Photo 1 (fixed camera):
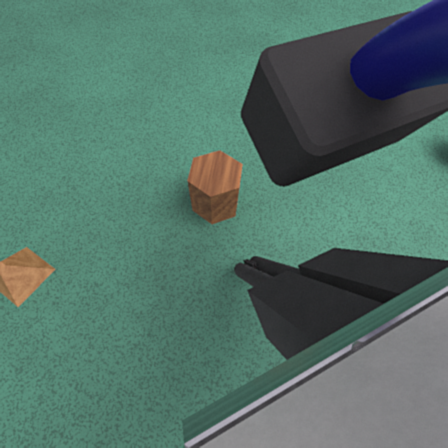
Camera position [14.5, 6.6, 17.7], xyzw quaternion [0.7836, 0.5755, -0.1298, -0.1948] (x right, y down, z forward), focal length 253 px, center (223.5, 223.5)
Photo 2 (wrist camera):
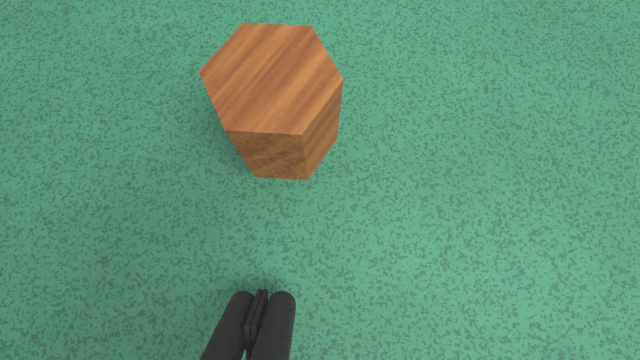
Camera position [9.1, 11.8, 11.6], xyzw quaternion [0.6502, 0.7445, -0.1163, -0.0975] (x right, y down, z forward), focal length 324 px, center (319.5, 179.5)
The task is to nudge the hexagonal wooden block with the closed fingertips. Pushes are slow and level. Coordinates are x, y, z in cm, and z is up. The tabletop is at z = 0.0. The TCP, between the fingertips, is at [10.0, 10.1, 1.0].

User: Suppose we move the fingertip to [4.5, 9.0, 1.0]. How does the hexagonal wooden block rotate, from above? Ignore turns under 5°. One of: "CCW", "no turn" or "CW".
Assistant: CW
